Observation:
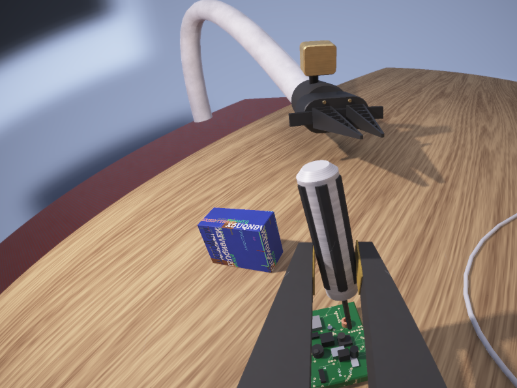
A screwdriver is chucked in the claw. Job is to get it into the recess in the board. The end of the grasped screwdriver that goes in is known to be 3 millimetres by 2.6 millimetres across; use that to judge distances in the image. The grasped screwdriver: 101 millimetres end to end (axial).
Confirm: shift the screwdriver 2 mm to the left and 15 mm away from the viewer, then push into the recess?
Not yet. Tilt the screwdriver's back end 6 degrees to the right and 3 degrees toward the viewer, pivoting on its tip. Roll it 11 degrees anticlockwise, as seen from its back end. Then make that move, and slide it straight in.
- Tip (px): (349, 328)
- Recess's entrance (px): (345, 320)
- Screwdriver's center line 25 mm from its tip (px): (344, 300)
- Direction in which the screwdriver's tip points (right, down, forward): [0.23, 0.81, 0.54]
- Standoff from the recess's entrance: 12 mm
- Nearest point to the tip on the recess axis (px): (345, 309)
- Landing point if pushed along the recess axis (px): (350, 338)
